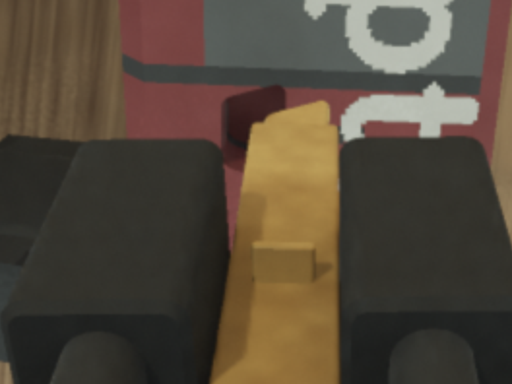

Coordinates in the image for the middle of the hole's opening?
(253, 133)
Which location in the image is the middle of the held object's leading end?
(296, 149)
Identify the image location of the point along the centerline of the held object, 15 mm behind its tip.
(289, 244)
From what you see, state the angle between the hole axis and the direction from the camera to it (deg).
26.4
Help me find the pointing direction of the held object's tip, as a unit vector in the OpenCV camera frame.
[-0.01, -0.47, 0.89]
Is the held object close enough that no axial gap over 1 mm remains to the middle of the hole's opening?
No
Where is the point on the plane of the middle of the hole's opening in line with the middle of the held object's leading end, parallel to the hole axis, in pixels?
(299, 111)
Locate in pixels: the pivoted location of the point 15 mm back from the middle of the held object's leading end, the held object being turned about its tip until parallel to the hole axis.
(289, 244)
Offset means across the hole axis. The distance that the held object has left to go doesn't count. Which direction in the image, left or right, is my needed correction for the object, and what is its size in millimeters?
Left, 3.9 mm
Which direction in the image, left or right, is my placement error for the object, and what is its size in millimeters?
Right, 3.9 mm
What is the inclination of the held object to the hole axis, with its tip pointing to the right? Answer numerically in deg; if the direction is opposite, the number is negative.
0.0
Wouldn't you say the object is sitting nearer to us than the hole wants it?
Yes
